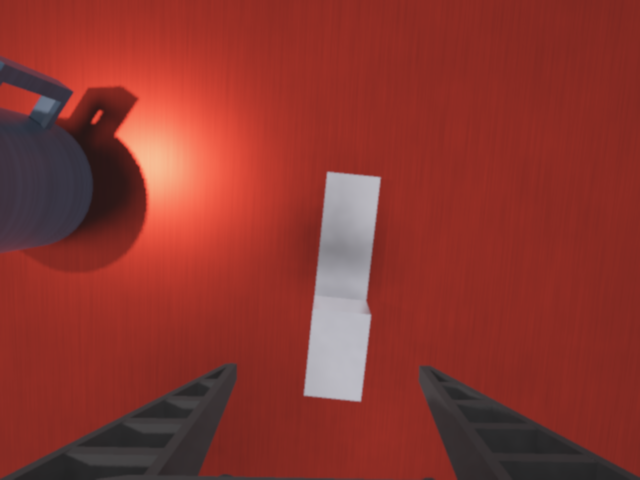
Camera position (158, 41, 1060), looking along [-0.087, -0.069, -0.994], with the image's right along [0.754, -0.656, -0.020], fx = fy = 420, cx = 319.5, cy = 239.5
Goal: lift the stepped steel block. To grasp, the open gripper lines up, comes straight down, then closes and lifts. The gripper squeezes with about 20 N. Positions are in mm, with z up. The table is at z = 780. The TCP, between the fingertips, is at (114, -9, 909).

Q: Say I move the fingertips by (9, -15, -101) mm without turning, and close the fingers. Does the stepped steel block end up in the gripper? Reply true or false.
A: true

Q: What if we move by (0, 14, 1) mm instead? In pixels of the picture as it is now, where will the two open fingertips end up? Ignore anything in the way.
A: (211, 344) and (395, 346)

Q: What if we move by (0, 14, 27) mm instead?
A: (187, 374) and (408, 377)

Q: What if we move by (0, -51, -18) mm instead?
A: (326, 441) and (487, 443)

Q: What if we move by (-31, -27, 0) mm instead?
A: (223, 472) and (400, 475)

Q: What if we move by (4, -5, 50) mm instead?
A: (219, 458) and (486, 463)

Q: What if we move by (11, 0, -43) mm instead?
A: (273, 318) and (417, 319)

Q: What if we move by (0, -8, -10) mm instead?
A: (255, 374) and (425, 376)

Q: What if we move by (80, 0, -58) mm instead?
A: (381, 221) and (520, 221)
